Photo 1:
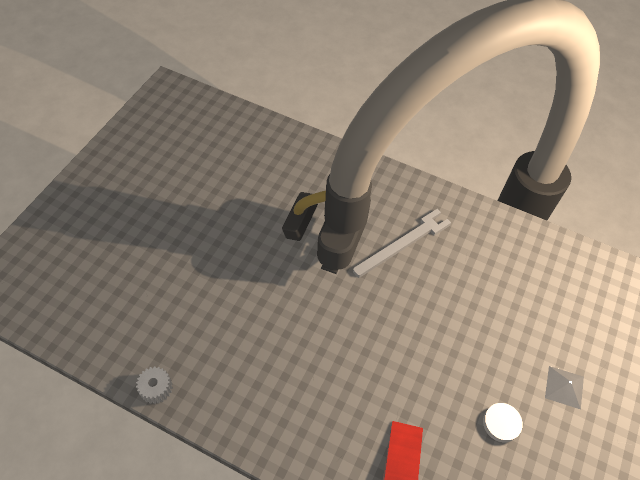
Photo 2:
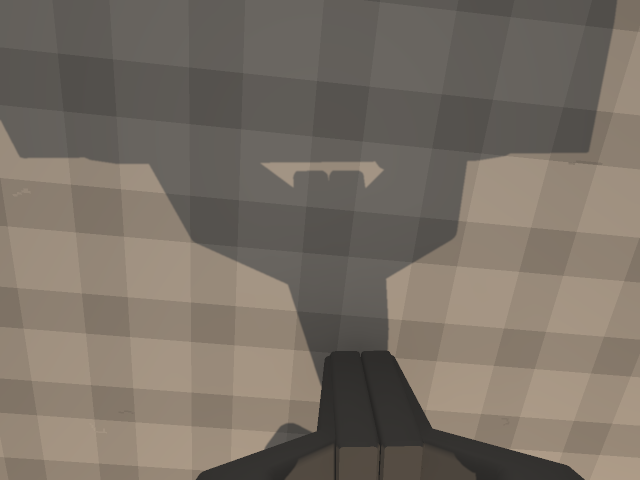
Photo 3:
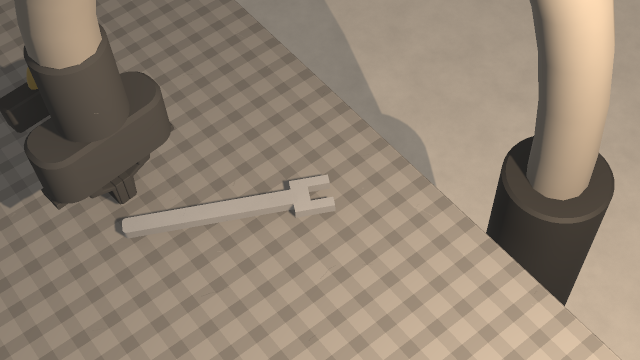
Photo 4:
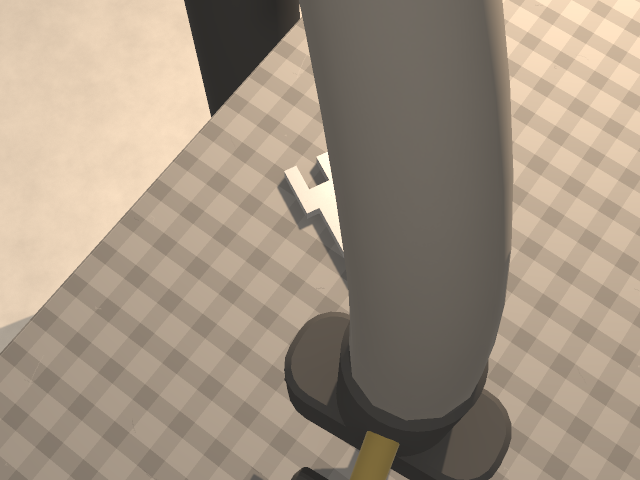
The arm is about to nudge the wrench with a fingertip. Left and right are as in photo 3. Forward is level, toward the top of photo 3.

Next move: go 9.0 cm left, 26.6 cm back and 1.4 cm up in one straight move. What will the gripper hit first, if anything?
Nothing
